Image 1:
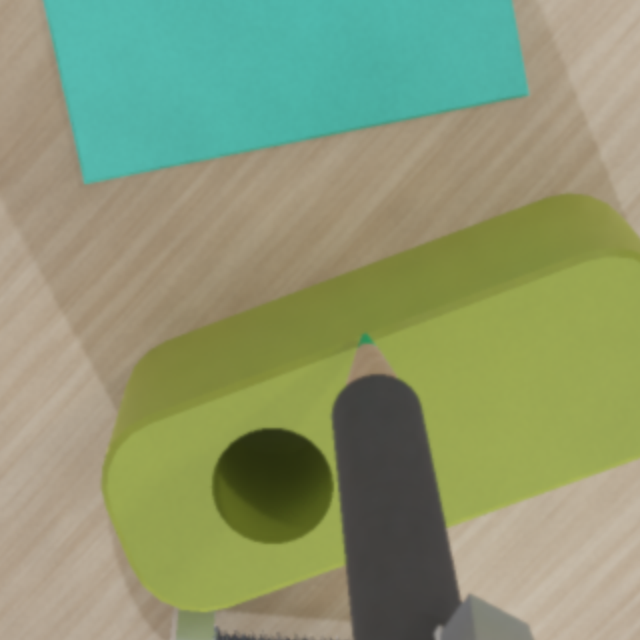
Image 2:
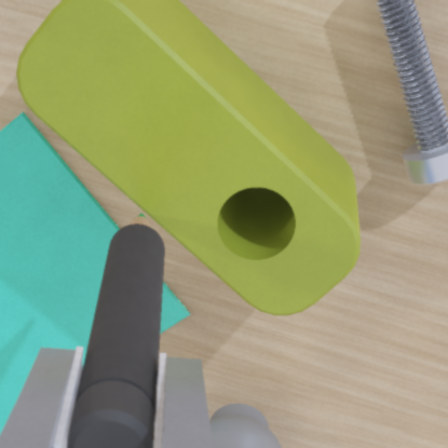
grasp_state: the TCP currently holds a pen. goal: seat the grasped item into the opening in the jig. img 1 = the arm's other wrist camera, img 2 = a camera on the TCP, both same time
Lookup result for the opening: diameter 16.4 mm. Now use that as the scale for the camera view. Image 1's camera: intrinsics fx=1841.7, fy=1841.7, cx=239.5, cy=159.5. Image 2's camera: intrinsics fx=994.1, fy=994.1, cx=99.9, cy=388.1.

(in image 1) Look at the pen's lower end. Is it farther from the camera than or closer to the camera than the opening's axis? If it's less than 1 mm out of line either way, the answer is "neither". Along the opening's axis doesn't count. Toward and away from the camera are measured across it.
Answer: Closer
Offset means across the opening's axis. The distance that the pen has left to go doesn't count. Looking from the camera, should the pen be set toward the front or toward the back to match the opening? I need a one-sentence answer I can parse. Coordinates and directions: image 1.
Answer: It should be set toward the back.
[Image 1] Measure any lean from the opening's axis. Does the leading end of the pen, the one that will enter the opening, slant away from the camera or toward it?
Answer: toward
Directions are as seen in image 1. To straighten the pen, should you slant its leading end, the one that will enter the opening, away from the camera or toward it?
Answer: away
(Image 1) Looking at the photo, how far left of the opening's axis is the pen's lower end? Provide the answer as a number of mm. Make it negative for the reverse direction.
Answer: -13.1
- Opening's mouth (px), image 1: (272, 486)
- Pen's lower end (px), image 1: (365, 337)
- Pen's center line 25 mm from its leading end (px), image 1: (378, 422)
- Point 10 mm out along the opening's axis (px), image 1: (271, 513)
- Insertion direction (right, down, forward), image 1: [0.03, -0.18, 0.98]
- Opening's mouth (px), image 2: (256, 224)
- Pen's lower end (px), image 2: (141, 215)
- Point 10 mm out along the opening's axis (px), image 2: (253, 242)
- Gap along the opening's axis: 1.1 mm
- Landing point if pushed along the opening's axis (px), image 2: (142, 213)
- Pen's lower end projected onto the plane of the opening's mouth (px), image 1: (364, 334)
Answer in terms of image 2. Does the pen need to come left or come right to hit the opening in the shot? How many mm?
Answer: Right, 23.8 mm
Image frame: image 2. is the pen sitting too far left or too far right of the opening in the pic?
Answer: too far left
